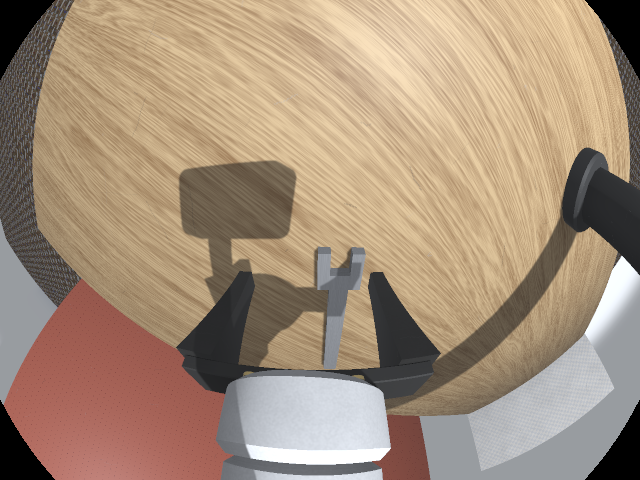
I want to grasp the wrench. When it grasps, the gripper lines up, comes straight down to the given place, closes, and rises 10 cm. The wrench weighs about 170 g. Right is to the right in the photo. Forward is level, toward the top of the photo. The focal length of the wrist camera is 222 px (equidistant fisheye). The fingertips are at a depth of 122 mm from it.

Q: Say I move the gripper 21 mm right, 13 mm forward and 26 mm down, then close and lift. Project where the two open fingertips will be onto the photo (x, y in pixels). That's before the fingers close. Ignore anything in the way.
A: [292, 235] and [396, 235]

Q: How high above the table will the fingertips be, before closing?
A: 5 mm

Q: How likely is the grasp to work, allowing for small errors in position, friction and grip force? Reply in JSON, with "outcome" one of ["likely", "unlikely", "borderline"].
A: {"outcome": "unlikely"}

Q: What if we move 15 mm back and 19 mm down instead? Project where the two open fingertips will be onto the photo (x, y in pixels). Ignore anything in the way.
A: [263, 275] and [361, 276]

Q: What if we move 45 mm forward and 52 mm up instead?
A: [183, 281] and [424, 284]

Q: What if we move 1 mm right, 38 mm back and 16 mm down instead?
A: [268, 302] and [358, 303]

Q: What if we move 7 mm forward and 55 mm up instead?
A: [221, 357] and [393, 361]
